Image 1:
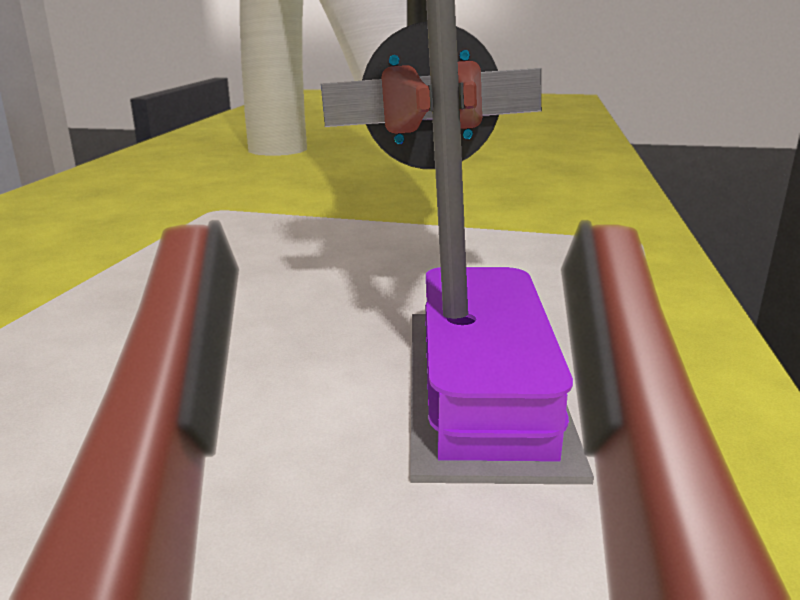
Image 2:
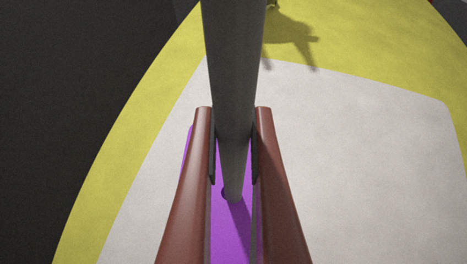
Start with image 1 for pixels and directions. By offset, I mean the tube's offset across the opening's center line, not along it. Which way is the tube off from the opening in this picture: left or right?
left

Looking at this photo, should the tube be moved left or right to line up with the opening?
It should be moved right.

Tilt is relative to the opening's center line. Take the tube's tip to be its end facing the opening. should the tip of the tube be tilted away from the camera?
yes

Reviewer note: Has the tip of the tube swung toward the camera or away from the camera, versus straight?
The tip has swung 7° toward the camera.

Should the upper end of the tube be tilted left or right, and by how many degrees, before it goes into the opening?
Right, 4 degrees

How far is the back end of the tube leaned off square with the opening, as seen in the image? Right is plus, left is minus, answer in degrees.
-4°

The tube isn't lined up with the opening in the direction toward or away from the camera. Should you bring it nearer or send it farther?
Nearer

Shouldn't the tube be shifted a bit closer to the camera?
Yes
